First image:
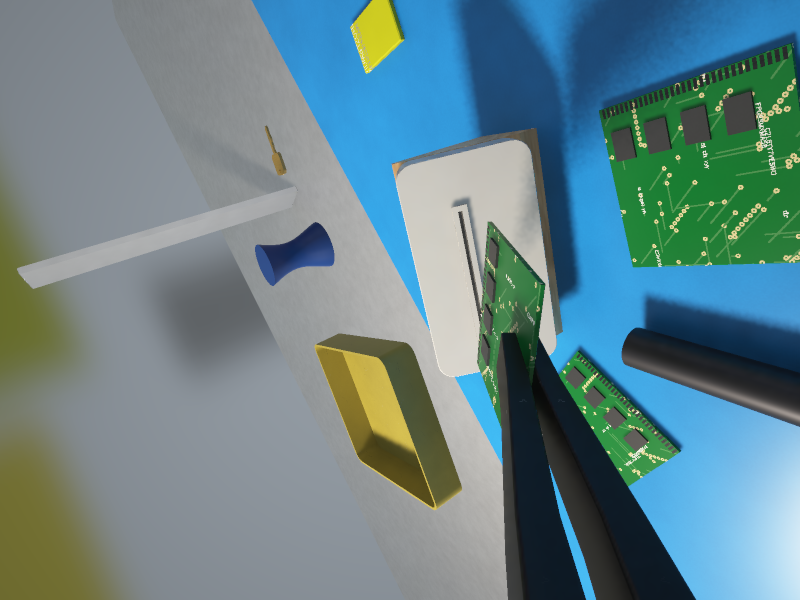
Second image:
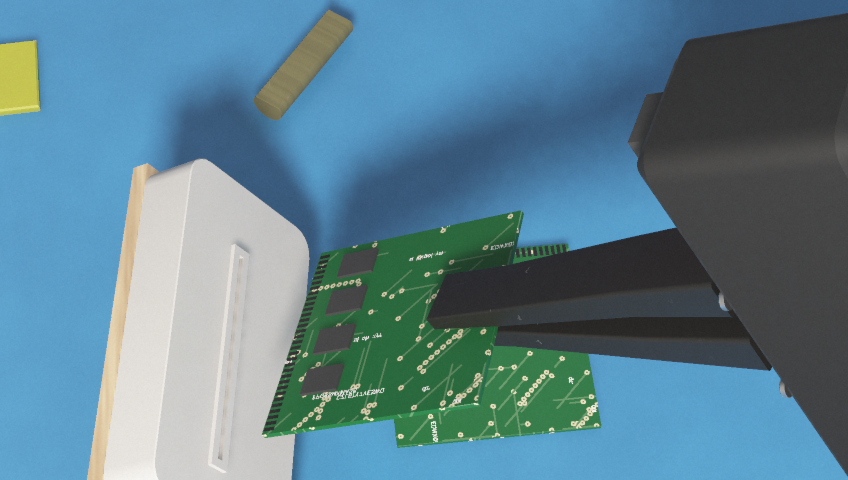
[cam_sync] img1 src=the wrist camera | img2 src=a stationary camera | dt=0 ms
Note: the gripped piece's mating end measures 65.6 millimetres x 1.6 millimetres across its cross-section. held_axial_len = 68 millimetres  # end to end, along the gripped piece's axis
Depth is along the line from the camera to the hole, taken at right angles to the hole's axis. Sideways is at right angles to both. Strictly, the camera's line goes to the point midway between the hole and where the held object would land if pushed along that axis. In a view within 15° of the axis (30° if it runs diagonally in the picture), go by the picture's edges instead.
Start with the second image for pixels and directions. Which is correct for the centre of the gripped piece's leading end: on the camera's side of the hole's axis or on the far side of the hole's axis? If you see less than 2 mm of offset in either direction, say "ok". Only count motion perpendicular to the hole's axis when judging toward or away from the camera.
ok
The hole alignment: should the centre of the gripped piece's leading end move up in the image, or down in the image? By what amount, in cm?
0.1 cm up
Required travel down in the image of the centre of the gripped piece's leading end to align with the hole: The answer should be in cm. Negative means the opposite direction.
-0.1
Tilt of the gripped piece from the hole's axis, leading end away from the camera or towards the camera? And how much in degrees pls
1° away
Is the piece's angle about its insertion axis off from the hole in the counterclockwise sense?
No.
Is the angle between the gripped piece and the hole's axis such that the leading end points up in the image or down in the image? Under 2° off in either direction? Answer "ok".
Up
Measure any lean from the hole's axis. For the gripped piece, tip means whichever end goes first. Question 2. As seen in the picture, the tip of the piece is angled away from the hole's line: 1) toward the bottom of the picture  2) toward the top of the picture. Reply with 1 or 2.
2
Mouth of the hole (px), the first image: (473,279)
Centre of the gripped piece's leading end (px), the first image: (483,296)
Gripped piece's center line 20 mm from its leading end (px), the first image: (494,316)
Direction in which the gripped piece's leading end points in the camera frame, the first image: [-0.05, -0.40, 0.91]
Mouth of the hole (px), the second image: (231,354)
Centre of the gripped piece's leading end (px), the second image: (293,341)
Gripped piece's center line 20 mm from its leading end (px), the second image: (351,331)
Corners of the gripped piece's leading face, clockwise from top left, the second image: (319,256), (322,259), (265,434), (262,431)
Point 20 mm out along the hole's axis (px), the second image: (286,339)
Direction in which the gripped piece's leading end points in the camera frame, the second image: [-0.85, 0.18, 0.50]
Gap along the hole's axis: 2.2 cm
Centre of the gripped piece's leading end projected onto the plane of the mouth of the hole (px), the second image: (233,357)
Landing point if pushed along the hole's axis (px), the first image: (475,280)
